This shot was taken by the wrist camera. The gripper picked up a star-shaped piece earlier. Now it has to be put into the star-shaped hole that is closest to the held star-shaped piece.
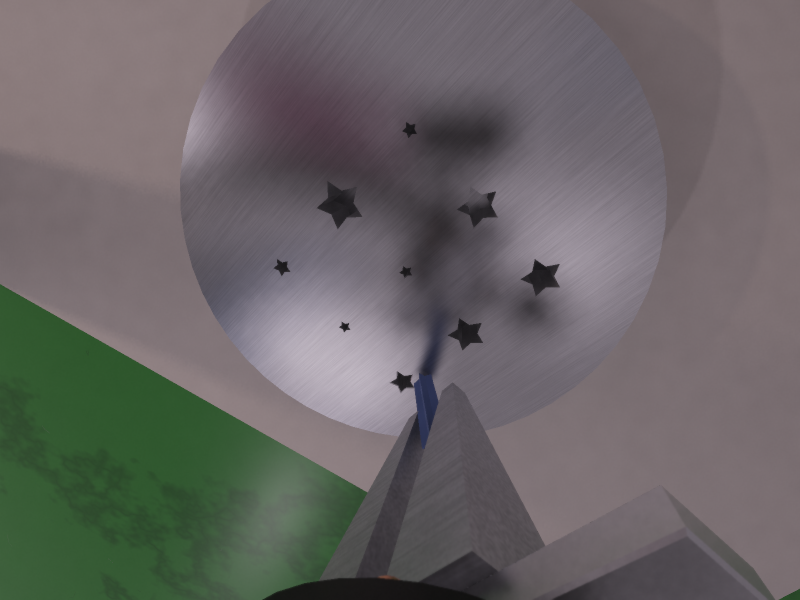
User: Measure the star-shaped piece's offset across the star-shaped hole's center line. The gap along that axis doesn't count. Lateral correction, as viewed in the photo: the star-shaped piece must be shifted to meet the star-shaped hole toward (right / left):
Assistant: Left
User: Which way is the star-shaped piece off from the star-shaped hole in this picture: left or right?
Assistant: right
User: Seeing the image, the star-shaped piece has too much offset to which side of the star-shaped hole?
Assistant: The right
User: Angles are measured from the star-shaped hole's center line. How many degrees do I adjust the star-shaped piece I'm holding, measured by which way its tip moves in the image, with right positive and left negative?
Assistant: 6°
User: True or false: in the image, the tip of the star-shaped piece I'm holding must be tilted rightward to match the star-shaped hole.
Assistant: True
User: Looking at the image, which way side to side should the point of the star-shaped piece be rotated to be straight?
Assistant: Right
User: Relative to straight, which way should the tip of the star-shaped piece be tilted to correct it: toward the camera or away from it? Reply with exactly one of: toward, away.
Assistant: toward
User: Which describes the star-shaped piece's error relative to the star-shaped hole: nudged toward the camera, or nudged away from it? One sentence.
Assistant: It's nudged toward the camera.
